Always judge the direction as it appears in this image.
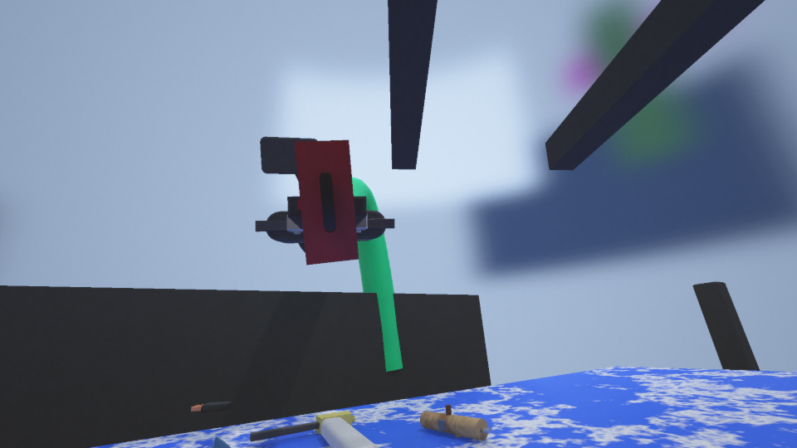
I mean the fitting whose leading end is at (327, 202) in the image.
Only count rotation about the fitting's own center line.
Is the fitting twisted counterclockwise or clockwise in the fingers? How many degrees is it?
4 deg counterclockwise
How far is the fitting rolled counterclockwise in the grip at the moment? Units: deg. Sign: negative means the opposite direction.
+4
